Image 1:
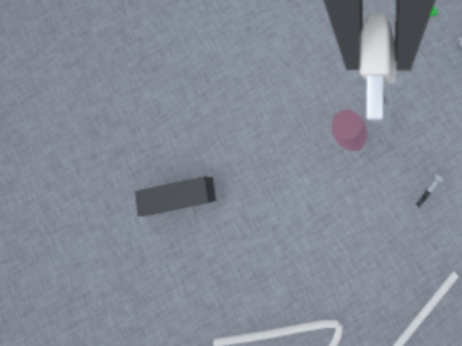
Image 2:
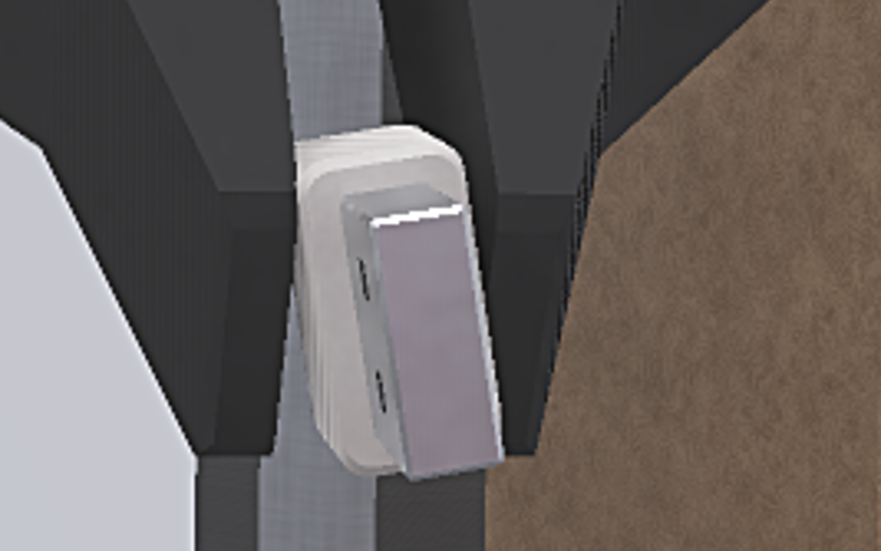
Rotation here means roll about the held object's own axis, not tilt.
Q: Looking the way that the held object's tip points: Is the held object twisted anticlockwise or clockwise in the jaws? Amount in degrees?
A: 10° clockwise
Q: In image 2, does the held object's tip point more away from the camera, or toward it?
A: Toward
